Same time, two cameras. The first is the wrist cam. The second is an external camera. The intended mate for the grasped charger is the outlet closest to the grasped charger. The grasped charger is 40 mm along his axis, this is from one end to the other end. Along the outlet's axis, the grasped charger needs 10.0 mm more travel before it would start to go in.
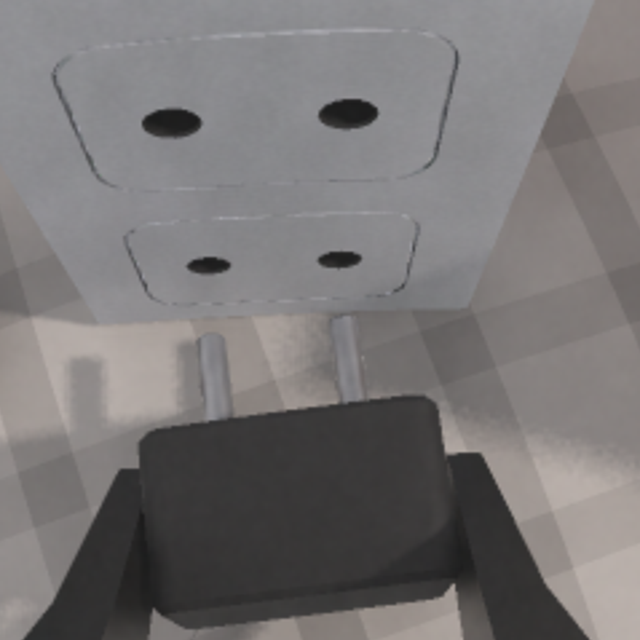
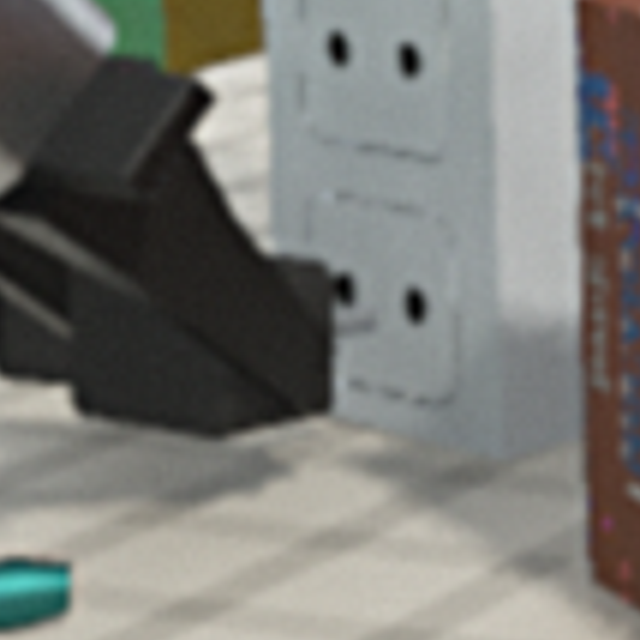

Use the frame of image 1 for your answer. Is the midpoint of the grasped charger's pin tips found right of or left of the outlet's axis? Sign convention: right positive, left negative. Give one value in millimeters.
-0.1
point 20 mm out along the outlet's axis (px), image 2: (283, 321)
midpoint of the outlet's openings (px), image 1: (274, 262)
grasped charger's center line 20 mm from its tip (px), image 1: (293, 461)
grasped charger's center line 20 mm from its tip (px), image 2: (239, 330)
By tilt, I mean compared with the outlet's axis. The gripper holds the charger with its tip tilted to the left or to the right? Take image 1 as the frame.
The tip is tilted to the left.
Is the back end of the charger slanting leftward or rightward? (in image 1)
It slants rightward.
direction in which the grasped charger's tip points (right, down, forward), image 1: [-0.11, -0.98, 0.17]
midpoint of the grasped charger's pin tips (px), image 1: (275, 328)
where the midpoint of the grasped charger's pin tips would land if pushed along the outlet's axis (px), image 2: (379, 300)
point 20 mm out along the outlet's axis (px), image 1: (279, 394)
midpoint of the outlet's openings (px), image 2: (379, 297)
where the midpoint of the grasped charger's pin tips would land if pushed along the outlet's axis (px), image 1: (273, 263)
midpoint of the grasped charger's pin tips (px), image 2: (331, 311)
